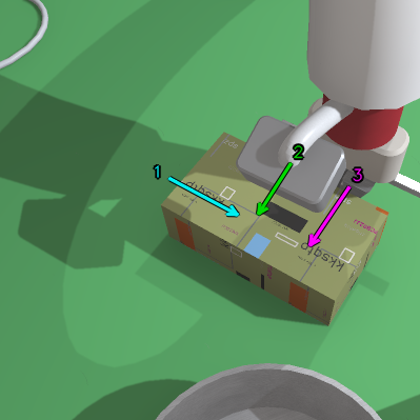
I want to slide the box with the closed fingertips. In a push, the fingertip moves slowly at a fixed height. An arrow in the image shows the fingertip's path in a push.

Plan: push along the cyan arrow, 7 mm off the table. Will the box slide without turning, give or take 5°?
Yes.

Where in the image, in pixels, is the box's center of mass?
(274, 225)

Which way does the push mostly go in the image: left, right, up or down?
right
